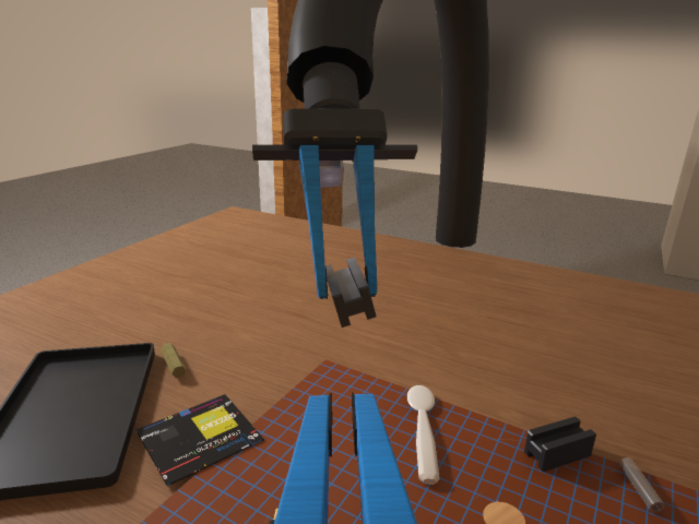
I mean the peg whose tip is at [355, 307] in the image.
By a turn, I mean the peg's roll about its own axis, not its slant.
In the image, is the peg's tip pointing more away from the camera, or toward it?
Toward
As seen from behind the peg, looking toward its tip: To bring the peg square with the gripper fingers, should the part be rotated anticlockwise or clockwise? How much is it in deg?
15.3° anticlockwise
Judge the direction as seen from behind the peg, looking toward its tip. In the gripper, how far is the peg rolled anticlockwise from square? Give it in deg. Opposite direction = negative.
-15.3
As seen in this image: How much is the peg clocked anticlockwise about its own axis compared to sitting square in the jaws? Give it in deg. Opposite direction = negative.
15.3
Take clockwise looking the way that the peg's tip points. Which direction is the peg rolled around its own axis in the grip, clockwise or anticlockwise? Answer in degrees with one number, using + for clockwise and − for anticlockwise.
15.3
